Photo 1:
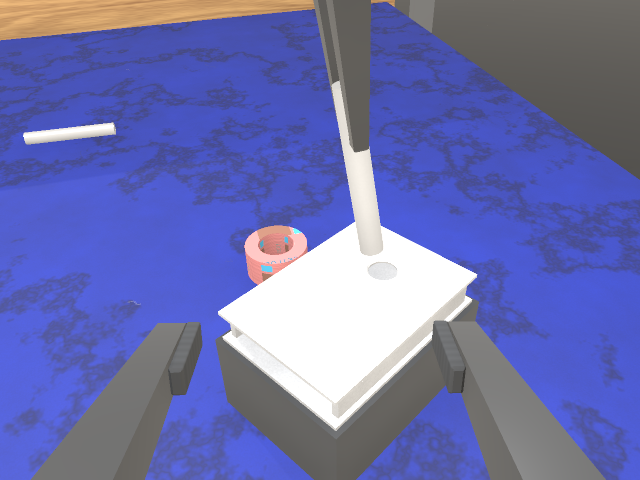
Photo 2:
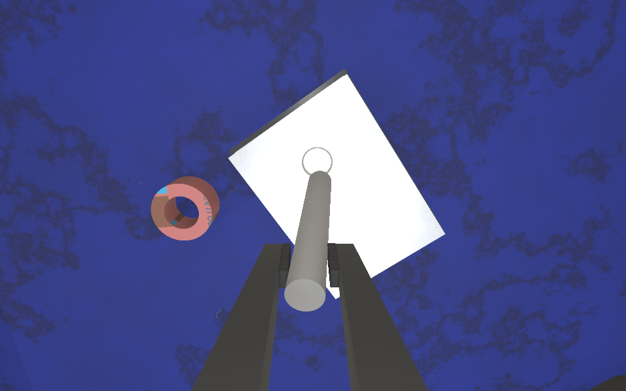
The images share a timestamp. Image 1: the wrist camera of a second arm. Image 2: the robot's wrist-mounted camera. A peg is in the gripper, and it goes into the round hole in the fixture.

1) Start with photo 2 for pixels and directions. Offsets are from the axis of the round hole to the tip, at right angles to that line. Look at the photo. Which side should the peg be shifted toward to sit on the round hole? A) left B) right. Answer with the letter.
A
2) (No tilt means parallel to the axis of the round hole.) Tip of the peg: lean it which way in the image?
Left
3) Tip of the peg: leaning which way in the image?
Right
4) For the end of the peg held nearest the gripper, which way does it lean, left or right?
left
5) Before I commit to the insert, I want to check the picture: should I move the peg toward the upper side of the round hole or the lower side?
Move it toward the upper side in the picture.
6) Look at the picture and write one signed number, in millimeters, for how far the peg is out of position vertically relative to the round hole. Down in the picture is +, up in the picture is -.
+5.7 mm
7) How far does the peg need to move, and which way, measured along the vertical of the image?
5.7 mm toward the top
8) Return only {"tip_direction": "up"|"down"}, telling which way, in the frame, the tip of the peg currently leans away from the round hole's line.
{"tip_direction": "up"}
